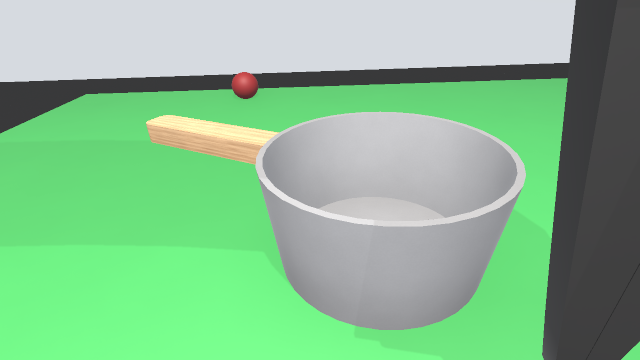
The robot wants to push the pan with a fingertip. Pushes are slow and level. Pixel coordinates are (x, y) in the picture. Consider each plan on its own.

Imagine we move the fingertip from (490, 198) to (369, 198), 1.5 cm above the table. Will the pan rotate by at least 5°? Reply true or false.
true

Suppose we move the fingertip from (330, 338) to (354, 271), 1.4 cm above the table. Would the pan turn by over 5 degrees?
No

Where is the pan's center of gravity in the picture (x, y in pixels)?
(368, 211)

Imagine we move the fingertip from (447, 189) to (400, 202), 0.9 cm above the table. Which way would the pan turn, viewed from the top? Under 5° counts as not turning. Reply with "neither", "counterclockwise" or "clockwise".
counterclockwise

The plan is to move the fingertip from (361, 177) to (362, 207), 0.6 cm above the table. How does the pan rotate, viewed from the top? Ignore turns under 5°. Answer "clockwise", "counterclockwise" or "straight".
straight

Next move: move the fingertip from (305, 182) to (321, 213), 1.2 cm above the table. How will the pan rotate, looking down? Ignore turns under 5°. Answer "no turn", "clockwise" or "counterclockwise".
counterclockwise

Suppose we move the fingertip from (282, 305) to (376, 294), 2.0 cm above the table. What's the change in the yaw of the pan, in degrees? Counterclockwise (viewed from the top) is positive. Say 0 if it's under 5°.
22
